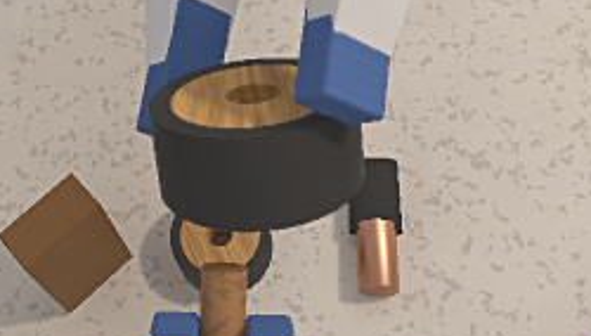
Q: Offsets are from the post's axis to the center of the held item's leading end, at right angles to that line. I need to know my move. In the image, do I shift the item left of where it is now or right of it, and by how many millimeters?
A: Left of it, 6.8 mm
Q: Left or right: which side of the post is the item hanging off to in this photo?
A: right
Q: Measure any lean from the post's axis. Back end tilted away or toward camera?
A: toward
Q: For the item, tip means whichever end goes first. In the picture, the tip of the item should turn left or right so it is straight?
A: left
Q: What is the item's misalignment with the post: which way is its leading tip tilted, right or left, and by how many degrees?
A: Right, 7 degrees
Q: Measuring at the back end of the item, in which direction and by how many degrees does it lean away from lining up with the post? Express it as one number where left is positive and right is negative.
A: +7°
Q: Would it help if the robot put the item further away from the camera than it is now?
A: No
